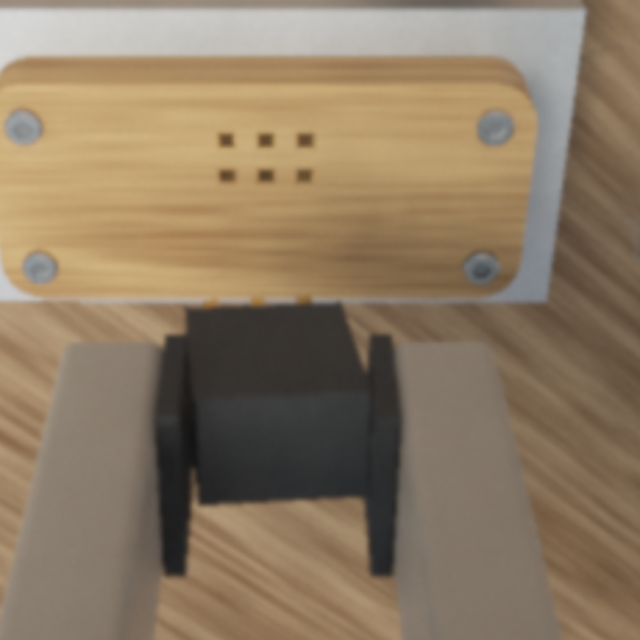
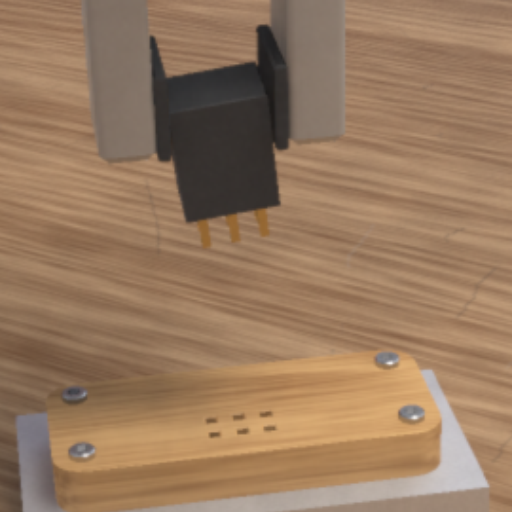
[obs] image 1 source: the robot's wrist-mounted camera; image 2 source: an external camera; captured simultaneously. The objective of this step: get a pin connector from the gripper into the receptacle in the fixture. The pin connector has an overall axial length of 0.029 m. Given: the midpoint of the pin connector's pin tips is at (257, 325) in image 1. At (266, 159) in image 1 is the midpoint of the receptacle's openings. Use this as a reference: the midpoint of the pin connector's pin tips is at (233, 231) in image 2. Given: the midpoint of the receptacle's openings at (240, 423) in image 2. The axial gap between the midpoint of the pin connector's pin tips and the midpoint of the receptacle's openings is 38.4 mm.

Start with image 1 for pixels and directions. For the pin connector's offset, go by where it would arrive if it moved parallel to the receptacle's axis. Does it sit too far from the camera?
Yes.
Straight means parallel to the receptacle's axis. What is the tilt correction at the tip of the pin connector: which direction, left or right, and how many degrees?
Right, 5°
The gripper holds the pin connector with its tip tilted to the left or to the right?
The tip is tilted to the left.
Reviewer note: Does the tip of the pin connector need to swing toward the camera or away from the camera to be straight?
The tip needs to swing 10° toward the camera.
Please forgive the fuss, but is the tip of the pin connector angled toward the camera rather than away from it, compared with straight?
No
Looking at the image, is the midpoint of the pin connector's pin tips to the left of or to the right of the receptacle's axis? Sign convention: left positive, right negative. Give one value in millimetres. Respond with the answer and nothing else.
+0.6
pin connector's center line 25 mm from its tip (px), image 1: (279, 429)
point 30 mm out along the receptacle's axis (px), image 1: (263, 280)
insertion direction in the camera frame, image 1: [0.00, -0.61, 0.79]
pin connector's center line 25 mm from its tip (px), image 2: (215, 108)
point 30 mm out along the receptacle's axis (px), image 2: (232, 276)
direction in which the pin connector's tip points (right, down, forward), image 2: [0.12, 0.75, 0.65]
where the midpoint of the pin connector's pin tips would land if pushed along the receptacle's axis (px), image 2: (242, 421)
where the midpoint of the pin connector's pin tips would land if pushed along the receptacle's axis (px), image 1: (261, 164)
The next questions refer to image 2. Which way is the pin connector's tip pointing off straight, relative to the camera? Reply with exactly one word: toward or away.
away
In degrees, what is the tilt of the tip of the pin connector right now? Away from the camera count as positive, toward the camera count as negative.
+11°
